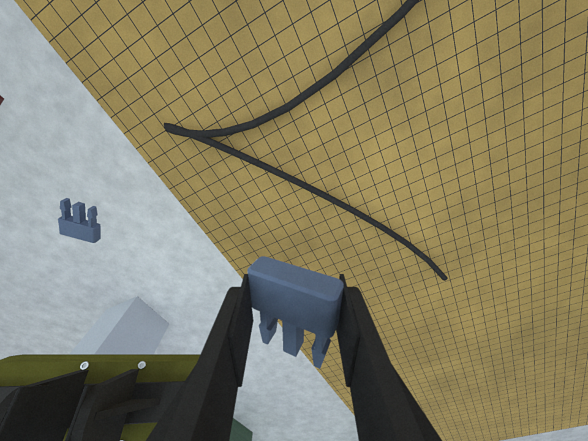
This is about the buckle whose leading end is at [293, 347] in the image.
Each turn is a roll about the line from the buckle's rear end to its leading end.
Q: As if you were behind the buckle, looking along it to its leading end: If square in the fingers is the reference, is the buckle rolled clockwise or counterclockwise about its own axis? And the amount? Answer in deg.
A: Clockwise, 26°

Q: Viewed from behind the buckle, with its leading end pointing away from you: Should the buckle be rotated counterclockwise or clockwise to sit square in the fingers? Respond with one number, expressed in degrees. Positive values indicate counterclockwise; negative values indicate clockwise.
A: 26
